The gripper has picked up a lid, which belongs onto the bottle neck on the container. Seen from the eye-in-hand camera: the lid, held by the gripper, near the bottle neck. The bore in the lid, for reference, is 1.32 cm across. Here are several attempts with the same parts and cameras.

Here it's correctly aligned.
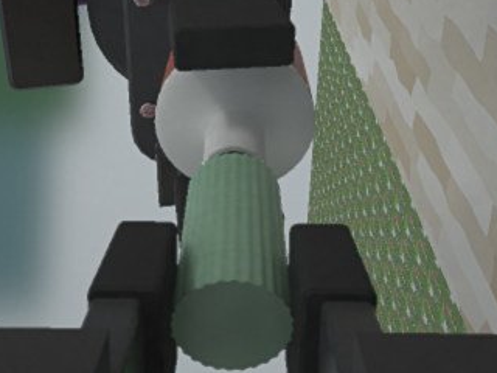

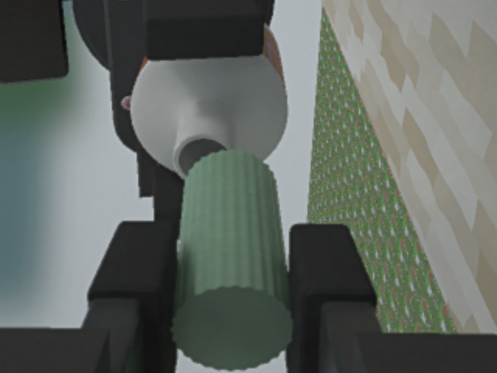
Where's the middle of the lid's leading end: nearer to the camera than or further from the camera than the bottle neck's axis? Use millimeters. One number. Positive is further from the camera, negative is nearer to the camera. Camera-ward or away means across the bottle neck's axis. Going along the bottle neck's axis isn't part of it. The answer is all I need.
-0.7

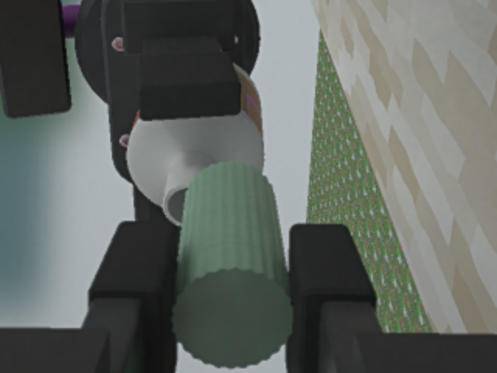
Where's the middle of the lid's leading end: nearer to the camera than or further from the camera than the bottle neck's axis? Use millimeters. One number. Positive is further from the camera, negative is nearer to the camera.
-18.0

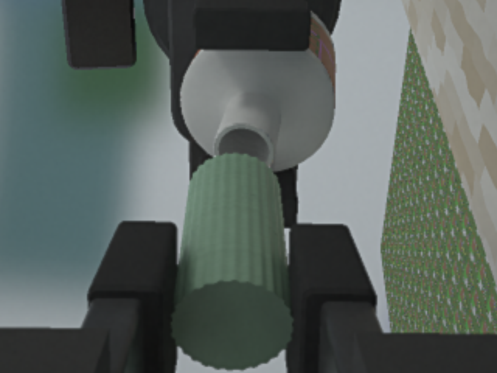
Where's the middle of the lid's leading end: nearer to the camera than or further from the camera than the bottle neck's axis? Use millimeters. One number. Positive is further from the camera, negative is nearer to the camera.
+1.6

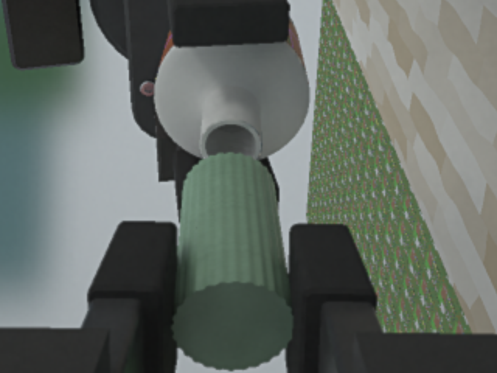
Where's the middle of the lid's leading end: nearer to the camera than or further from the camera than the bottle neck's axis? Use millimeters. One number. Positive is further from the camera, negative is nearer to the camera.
+2.0

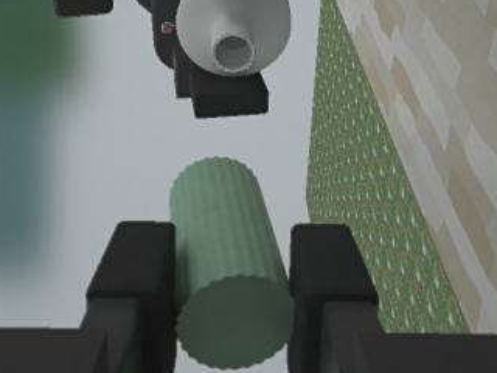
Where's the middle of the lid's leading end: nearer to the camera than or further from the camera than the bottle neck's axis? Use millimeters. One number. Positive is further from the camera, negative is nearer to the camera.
-1.1

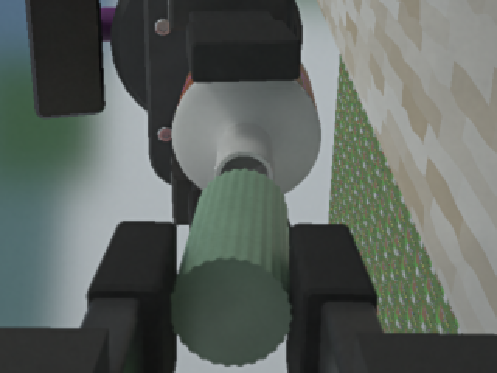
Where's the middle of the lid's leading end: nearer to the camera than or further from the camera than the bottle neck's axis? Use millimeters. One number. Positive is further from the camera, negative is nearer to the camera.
-0.3
